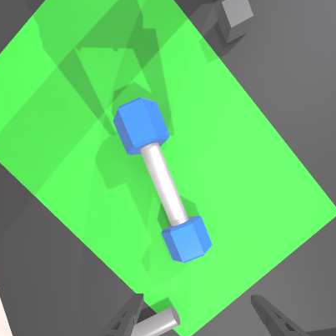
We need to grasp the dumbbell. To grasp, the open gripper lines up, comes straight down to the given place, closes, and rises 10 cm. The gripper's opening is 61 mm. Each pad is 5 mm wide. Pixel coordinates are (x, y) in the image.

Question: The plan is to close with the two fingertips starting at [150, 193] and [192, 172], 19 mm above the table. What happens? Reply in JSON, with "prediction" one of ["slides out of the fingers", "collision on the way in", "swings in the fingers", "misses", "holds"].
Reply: {"prediction": "holds"}
